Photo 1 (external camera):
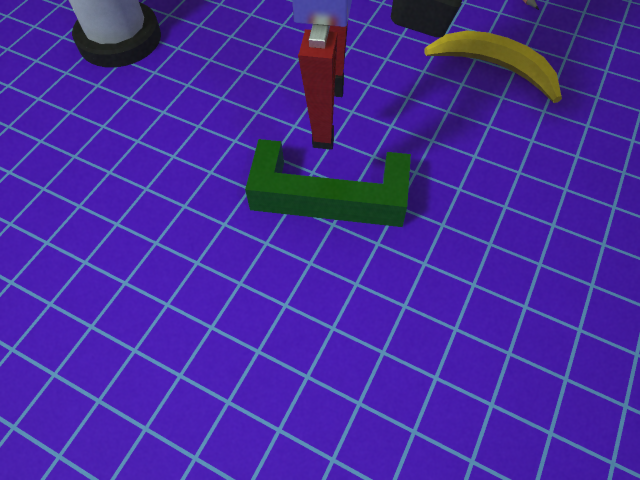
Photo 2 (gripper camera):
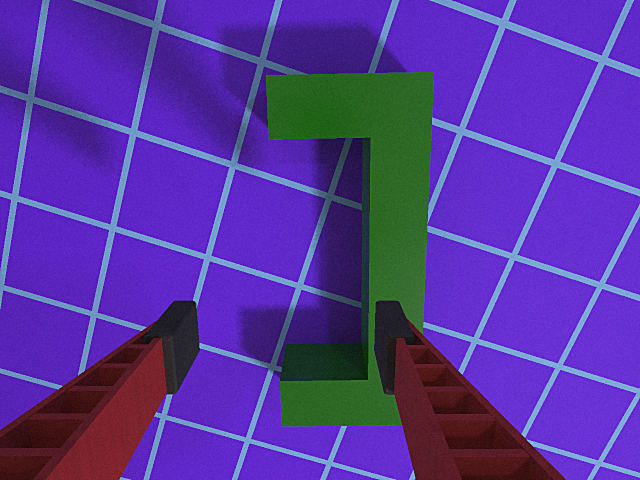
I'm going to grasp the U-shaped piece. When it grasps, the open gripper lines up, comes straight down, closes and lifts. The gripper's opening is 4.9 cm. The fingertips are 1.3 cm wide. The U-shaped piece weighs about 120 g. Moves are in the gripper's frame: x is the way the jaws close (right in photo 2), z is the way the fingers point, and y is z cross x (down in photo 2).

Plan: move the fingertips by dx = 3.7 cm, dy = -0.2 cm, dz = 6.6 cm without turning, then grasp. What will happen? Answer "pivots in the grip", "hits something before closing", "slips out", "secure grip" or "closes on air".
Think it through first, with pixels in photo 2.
Open fingertips: [328, 252] and [445, 252]
Their height above the table: 0.6 cm
Way in: clear.
The fingers overlap it by 2.5 cm from their tips.
Width at the pads: 2.0 cm
Once gripped, the pads press on it head-on.
Weight: about 120 g
Center of mass: [367, 255], 0.9 cm horizontally from the middle of where it's gripped
The pads can hold that.
Answer: secure grip

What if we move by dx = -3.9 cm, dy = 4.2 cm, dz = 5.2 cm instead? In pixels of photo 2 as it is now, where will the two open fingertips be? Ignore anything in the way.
[144, 364] and [262, 364]
